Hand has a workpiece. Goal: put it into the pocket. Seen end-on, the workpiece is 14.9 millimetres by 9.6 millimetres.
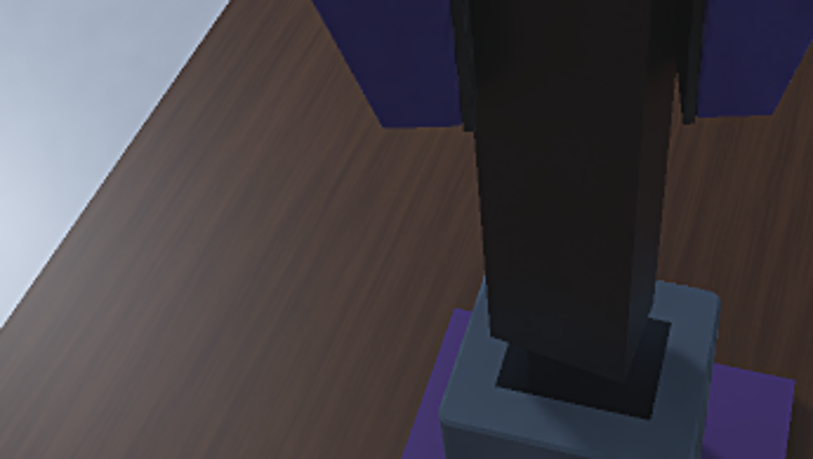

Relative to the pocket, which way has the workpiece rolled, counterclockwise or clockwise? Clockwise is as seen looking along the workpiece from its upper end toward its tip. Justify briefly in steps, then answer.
Across its tip, its midline runs from (508, 298) to (639, 343)
Matched to the pocket, that would run from (505, 305) to (641, 336)
So it's rolled about 7° clockwise
=> clockwise

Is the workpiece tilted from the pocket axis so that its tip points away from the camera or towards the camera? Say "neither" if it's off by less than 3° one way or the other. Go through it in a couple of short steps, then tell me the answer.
Tip at (572, 320)
30 mm back along its center line: (574, 158)
If it were straight, that would be at (571, 148)
The difference has a component of 10.3 px towards the camera
At about 8.95 px/mm, that's 10.3 / 8.95 = 1.2 mm
Its upper end leans asin(1.2 / 30) = 2° that way, so its tip points away from the camera
=> neither

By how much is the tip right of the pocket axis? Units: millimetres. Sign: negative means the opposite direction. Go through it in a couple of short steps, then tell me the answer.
Tip at (572, 320), pocket at (585, 353)
Gap along the axis ≈ 4.2 mm
Pushed straight in, it lands at (573, 341)
Its miss has a component of 12.0 px left
Scale that way ≈ 9.23 px/mm
Offset = 12.0 / 9.23 = 1.3 mm
=> -1.3

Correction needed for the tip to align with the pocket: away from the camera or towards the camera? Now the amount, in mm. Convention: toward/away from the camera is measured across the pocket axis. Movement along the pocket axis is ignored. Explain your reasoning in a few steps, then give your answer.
Tip at (572, 320), pocket at (585, 353)
Gap along the axis ≈ 4.2 mm
Pushed straight in, it lands at (573, 341)
Its miss has a component of 12.6 px away from the camera
Scale that way ≈ 8.52 px/mm
Offset = 12.6 / 8.52 = 1.5 mm
=> towards, 1.5 mm

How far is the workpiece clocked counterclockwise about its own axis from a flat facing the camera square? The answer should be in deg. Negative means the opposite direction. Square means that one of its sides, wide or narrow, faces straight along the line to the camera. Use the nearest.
-20
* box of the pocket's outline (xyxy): [494, 291, 671, 420]
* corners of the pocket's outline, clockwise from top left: (524, 291), (671, 322), (650, 420), (494, 386)
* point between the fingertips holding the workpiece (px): (577, 65)
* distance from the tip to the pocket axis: 2.0 mm
